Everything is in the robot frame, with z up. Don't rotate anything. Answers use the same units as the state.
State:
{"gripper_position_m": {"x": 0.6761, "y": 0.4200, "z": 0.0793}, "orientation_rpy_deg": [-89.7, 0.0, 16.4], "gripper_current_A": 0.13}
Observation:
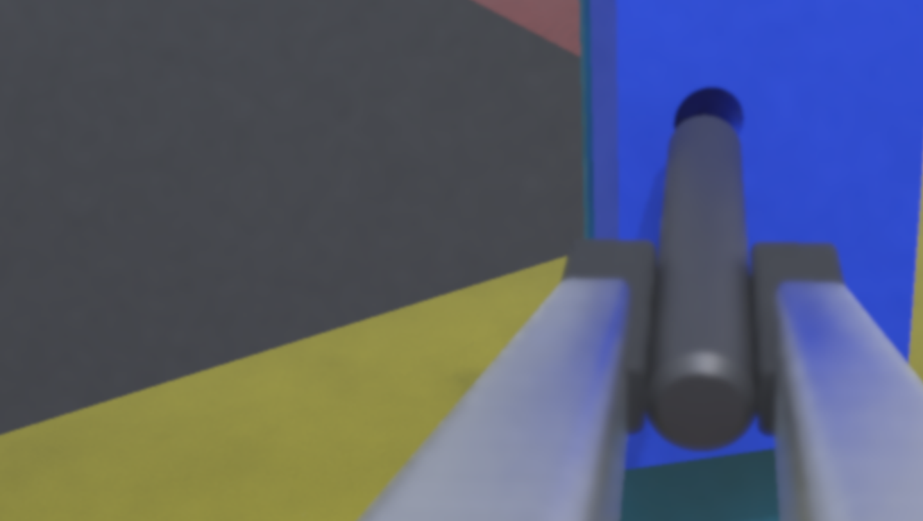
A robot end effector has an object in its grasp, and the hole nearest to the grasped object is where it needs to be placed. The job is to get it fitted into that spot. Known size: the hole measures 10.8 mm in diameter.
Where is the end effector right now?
{"x": 0.6761, "y": 0.4200, "z": 0.0793}
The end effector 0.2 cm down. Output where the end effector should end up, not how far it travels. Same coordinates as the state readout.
{"x": 0.6761, "y": 0.4200, "z": 0.0773}
